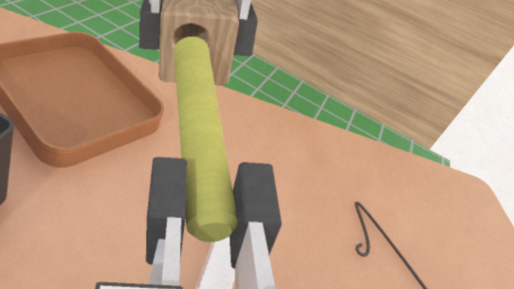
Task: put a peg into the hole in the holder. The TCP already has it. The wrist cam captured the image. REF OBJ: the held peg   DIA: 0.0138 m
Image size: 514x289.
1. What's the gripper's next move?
Tilt the peg's tail end 5° to the left, pivoting on its tip. Move the peg 2.2 mm further from the camera. Then guide it straight in.
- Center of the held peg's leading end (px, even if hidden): (190, 47)
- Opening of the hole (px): (190, 39)
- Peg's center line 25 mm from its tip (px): (196, 90)
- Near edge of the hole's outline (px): (191, 25)
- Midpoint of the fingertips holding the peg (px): (208, 186)
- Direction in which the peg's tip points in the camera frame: [-0.07, -0.63, 0.77]
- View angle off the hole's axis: 37°
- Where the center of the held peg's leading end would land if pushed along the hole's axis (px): (191, 35)
